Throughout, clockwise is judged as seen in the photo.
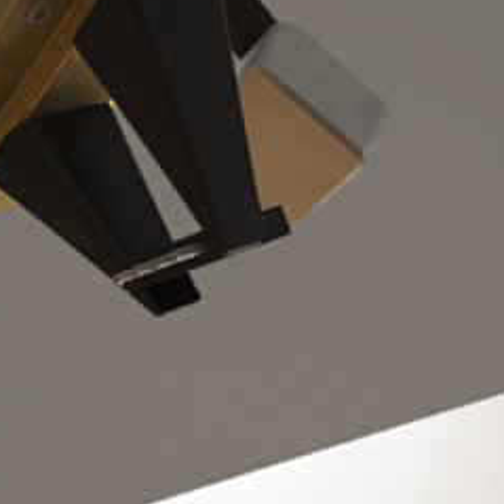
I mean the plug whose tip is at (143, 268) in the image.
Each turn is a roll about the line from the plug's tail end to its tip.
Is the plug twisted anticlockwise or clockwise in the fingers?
Clockwise
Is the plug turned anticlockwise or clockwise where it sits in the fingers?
Clockwise
